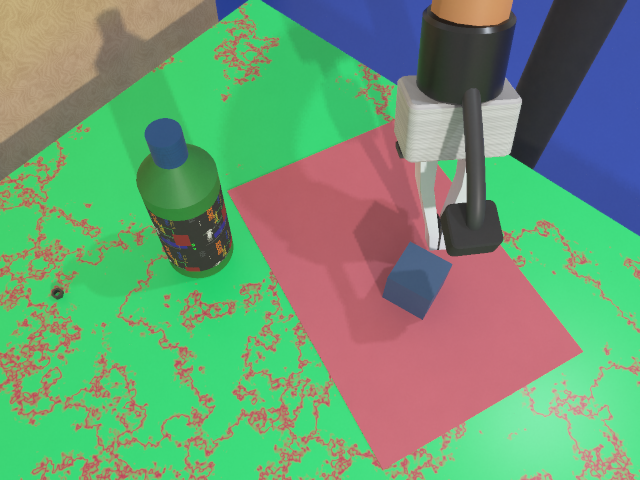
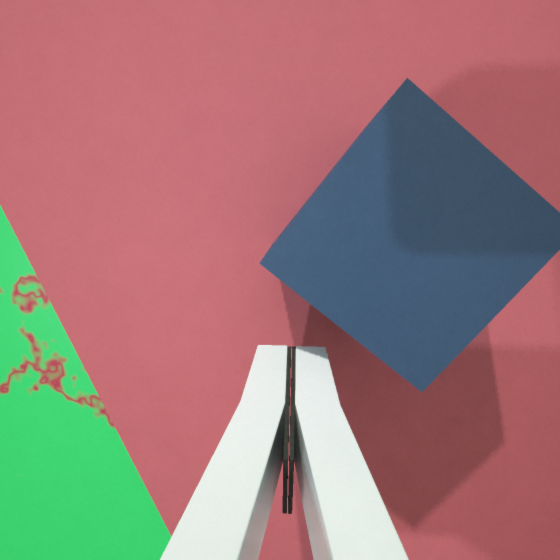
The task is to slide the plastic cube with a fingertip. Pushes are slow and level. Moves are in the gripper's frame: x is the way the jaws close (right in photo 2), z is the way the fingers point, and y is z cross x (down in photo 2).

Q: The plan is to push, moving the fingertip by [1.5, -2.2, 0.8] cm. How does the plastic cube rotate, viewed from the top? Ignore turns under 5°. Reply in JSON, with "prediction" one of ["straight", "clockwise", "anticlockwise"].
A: {"prediction": "straight"}

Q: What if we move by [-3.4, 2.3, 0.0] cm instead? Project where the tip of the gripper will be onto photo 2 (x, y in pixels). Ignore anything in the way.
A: [175, 424]
